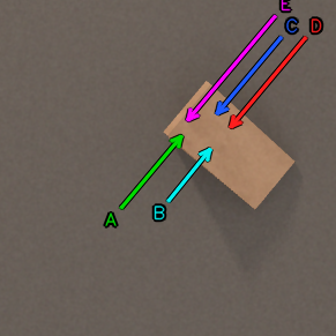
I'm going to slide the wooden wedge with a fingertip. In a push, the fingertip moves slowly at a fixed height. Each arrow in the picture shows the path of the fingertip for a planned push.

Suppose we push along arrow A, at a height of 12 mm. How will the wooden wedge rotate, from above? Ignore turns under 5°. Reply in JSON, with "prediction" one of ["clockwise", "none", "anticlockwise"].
{"prediction": "clockwise"}
